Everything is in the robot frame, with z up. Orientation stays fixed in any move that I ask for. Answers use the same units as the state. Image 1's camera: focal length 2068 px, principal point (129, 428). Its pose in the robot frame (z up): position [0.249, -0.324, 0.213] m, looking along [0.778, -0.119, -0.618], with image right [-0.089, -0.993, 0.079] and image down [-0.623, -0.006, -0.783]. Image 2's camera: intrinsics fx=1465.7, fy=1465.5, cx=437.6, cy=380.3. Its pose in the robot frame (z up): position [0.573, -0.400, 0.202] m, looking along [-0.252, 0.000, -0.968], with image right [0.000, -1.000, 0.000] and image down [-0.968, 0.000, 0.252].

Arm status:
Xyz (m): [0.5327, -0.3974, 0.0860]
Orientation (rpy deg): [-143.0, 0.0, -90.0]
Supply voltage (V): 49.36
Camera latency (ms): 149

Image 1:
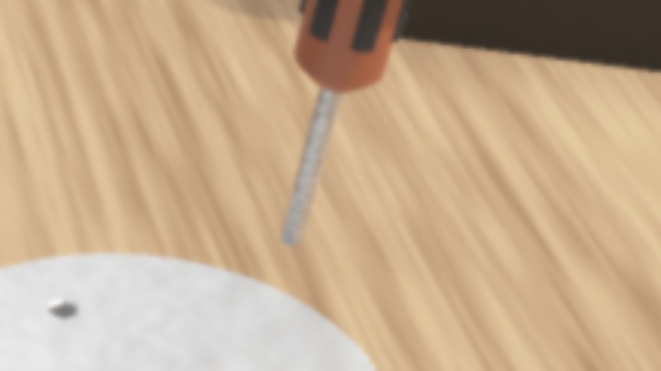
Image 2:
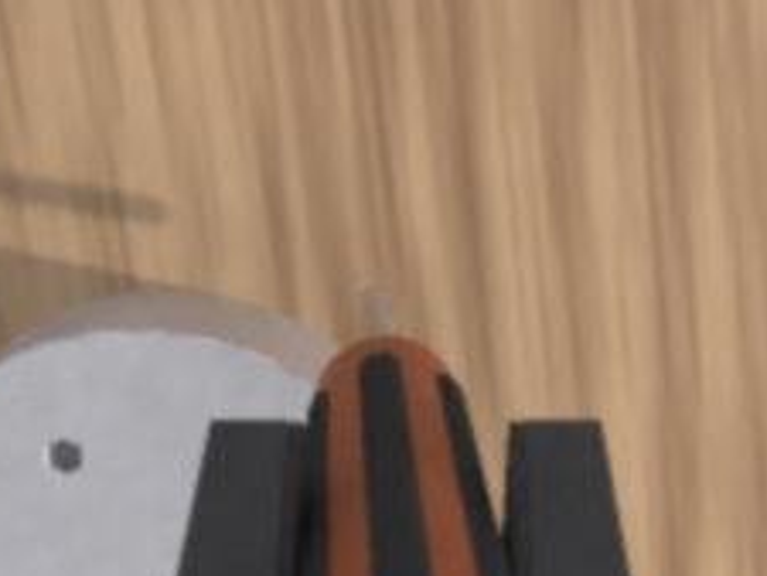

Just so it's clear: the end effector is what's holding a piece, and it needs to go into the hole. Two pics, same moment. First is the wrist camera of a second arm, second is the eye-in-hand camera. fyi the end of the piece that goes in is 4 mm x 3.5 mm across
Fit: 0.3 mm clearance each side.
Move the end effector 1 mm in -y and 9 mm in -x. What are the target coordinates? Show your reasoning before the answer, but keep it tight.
Now at [0.5327, -0.3974, 0.0860]
Move by [-0.0090, -0.0010, 0.0000]
x: 0.5327 - 0.0090 = 0.5237
y: -0.3974 - 0.0010 = -0.3984
z: 0.0860 + 0.0000 = 0.0860
Answer: [0.5237, -0.3984, 0.0860]

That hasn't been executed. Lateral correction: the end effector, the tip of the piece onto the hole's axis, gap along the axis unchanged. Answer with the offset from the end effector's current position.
[-0.0204, 0.0396, 0.0000]
